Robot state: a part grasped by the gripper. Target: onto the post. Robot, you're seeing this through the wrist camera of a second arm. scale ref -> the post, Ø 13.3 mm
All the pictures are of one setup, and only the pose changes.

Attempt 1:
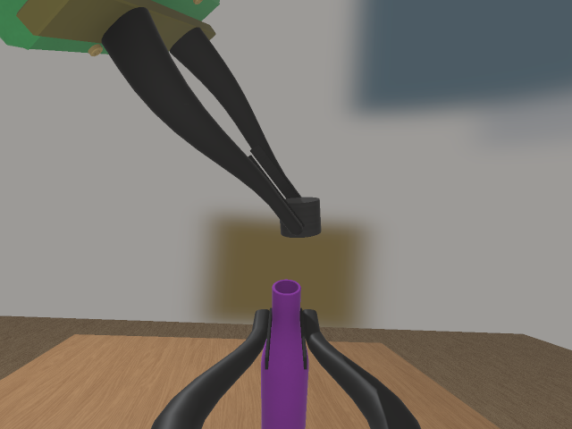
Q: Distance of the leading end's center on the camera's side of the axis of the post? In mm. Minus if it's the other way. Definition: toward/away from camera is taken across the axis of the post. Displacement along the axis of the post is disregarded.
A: -11.8
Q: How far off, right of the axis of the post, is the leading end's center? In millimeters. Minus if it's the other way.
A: 5.9
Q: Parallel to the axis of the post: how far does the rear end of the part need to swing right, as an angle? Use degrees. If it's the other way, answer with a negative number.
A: 5
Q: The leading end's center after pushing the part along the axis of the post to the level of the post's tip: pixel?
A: (299, 273)
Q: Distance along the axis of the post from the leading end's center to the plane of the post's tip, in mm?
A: 22.1 mm

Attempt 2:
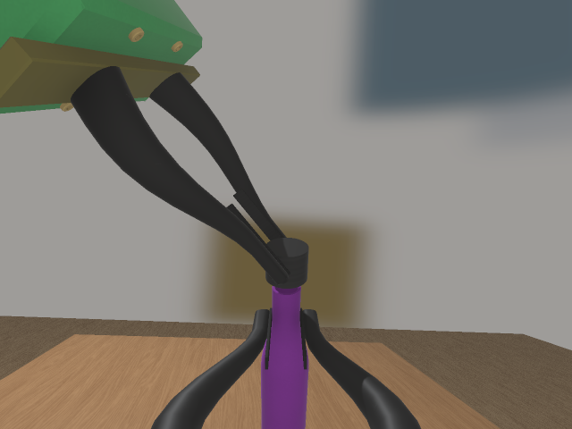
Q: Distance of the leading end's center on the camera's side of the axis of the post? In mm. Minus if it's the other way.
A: 0.0
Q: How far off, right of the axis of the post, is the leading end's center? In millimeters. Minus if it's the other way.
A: -0.2
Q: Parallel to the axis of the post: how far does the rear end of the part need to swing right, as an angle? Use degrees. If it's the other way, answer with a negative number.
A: 0
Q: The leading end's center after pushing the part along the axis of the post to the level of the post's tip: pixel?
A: (286, 286)
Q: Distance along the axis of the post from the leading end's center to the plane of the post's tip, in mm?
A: 5.0 mm

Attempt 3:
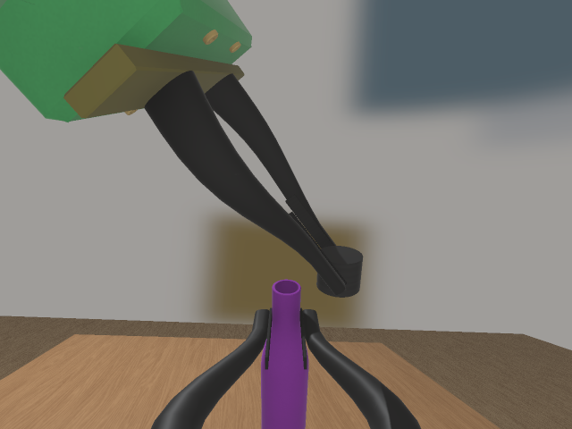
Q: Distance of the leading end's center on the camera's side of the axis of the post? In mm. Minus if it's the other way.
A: 2.2
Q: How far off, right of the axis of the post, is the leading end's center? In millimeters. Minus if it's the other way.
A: 23.0
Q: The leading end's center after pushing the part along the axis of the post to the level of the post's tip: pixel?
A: (337, 293)
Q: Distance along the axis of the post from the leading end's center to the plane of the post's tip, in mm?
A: 3.7 mm
